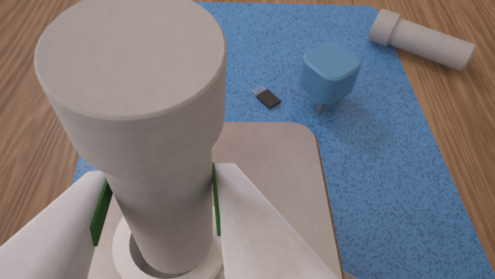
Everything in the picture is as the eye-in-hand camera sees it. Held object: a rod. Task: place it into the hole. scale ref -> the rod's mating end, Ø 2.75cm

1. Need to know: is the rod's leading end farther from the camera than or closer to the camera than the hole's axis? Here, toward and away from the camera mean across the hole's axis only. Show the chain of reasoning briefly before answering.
Lower end at (176, 238), hole at (170, 238)
Gap along the axis ≈ 2.2 mm
Pushed straight in, it lands at (177, 240)
Its miss has a component of 3.8 px closer to the camera
Scale that way ≈ 2.39 px/mm
Offset = 3.8 / 2.39 = 1.6 mm
Final answer: closer
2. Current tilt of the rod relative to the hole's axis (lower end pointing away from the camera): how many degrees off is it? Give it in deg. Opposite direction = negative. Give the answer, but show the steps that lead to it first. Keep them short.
If it were straight, the rod would be seen about 25° from end-on
It's seen about 21° from end-on
Its back end leans 25 - 21 = 4° closer to the camera, so its lower end points farther from the camera
Final answer: 4
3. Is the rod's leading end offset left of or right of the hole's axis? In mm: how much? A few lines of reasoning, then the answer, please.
Lower end at (176, 238), hole at (170, 238)
Gap along the axis ≈ 2.2 mm
Pushed straight in, it lands at (177, 240)
Its miss has a component of 6.4 px right
Scale that way ≈ 2.66 px/mm
Offset = 6.4 / 2.66 = 2.4 mm
Final answer: 2.4 mm right
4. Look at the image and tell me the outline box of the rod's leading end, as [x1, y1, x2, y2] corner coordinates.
[145, 210, 207, 269]
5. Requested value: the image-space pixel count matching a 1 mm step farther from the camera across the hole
2.4
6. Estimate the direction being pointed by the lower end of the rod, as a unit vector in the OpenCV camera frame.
[-0.07, 0.57, 0.82]
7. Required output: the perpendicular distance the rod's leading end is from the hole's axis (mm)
2.9
